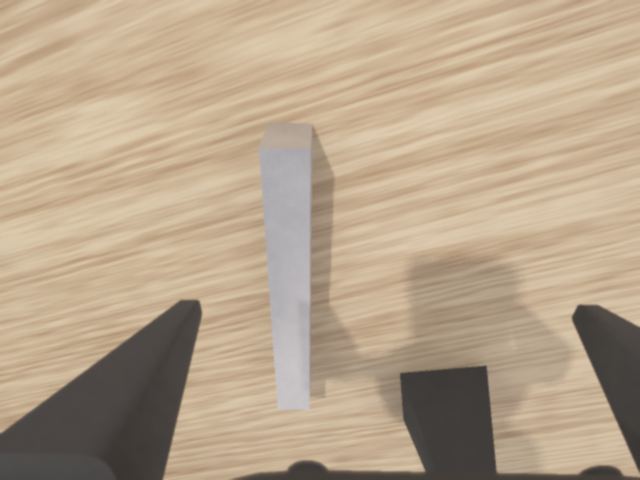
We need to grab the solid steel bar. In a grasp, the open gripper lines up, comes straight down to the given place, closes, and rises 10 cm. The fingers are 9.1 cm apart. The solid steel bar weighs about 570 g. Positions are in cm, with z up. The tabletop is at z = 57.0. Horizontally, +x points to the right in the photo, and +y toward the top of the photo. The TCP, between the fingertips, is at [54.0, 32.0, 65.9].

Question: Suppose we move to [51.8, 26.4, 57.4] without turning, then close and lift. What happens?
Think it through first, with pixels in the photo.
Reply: Open fingertips: [218, 267] and [403, 269]
Their height above the table: 0.4 cm
Way in: clear.
The fingers overlap it by 2.2 cm from their tips.
Width at the pads: 1.8 cm
Once gripped, the pads press on it head-on.
Weight: about 570 g
Center of mass: [292, 291], 0.7 cm horizontally from the middle of where it's gripped
The pads can hold that.
Answer: It's held firmly, and lifts cleanly.

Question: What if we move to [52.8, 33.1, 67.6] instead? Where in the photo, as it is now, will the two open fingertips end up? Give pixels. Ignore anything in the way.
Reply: [107, 326] and [572, 332]
